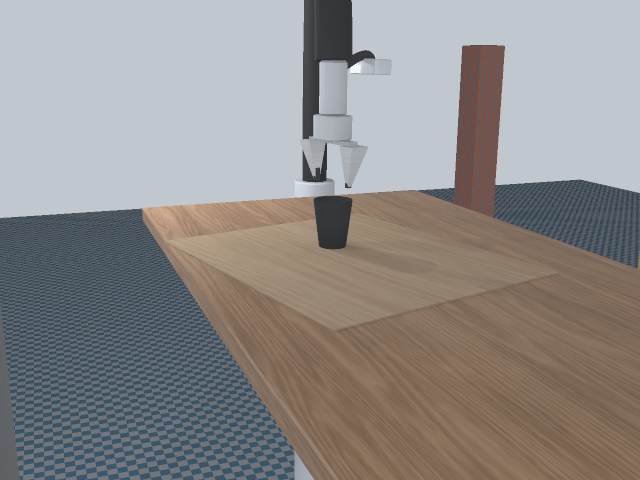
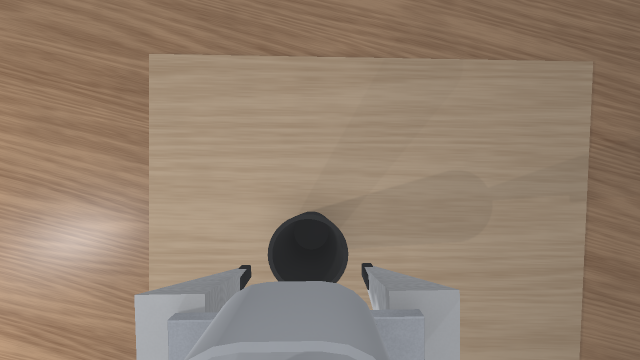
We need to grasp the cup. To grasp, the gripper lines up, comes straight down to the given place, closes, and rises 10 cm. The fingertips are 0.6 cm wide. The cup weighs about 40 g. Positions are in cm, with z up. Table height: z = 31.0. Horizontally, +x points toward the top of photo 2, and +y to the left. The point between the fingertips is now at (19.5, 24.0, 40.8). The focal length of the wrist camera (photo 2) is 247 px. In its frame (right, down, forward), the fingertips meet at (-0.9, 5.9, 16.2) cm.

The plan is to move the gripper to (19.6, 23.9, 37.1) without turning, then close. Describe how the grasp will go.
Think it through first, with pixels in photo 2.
Open fingertips: (265, 250) and (354, 249)
Their height above the table: 6.1 cm
Way in: clear.
The fingers overlap it by 1.3 cm from their tips.
Width at the pads: 5.9 cm
Once gripped, the pads press on it head-on.
Weight: about 40 g
Center of mass: (310, 240), 0.1 cm horizontally from the middle of where it's gripped
The pads can hold that.
Answer: It's held firmly, and lifts cleanly.
